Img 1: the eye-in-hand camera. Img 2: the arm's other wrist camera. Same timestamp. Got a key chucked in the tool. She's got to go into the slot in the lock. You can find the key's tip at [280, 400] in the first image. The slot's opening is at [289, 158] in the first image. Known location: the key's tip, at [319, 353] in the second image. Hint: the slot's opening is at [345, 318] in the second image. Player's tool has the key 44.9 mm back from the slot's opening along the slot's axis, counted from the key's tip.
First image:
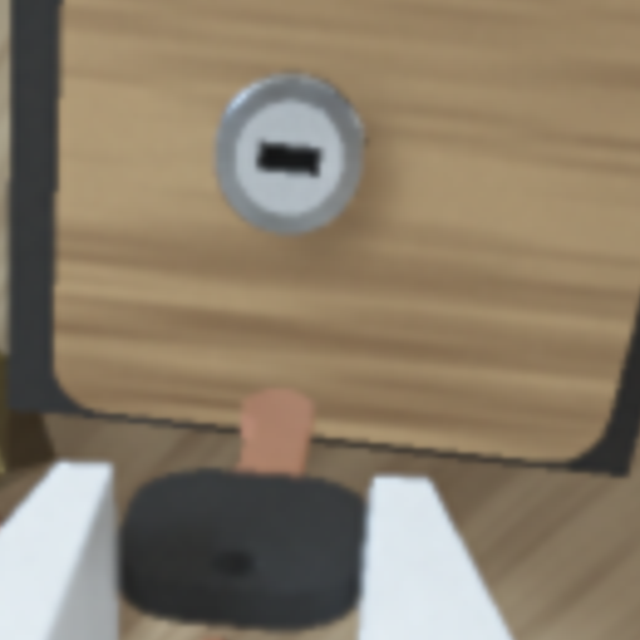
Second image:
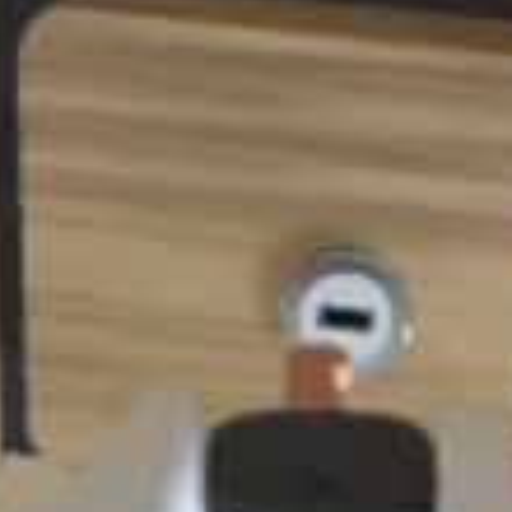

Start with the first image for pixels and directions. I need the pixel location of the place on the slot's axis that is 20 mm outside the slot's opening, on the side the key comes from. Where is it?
[283, 201]
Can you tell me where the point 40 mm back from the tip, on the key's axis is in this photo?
[229, 602]
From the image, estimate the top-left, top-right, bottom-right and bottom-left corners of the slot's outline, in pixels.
[258, 140], [322, 147], [319, 176], [255, 170]
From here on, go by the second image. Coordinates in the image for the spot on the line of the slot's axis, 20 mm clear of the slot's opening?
[338, 376]
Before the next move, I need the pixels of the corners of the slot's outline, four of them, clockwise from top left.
[319, 304], [374, 310], [371, 333], [316, 327]
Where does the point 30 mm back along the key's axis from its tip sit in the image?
[320, 472]
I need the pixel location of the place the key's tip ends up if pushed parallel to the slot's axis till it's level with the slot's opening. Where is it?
[340, 224]
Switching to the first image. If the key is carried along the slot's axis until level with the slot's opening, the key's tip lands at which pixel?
[294, 269]
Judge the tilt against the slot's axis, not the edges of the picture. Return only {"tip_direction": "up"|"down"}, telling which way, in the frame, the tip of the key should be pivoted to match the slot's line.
{"tip_direction": "down"}
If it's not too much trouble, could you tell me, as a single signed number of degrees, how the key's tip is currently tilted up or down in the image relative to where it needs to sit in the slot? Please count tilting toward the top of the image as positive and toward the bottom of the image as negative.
+2.0°
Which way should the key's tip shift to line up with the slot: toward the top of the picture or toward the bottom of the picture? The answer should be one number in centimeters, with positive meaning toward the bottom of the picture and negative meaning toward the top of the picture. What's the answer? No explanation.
-1.34
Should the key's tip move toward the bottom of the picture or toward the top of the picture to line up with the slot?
up
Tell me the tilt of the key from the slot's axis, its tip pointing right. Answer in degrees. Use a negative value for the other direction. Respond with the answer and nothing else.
+3.6
